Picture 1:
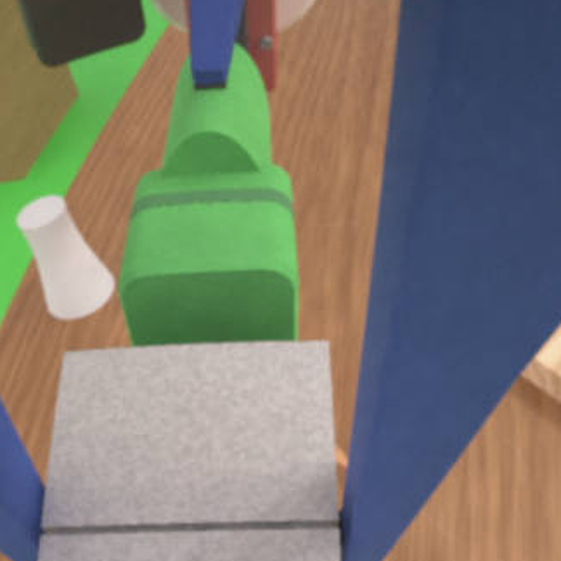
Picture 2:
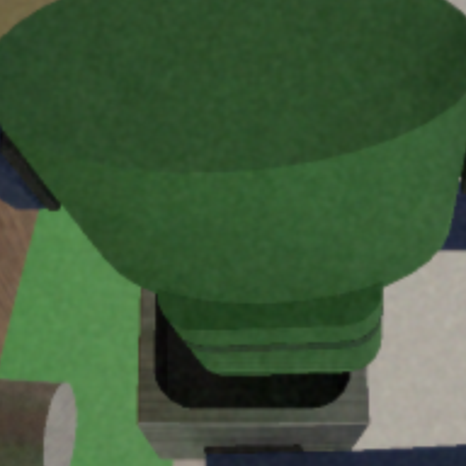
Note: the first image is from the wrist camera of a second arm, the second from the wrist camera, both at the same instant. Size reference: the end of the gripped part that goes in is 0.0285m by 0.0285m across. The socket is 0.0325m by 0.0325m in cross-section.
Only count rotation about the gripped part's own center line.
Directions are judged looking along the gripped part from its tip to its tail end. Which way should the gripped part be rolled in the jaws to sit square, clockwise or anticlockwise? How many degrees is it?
0°
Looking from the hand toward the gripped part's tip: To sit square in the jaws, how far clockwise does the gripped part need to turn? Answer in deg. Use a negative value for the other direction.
0
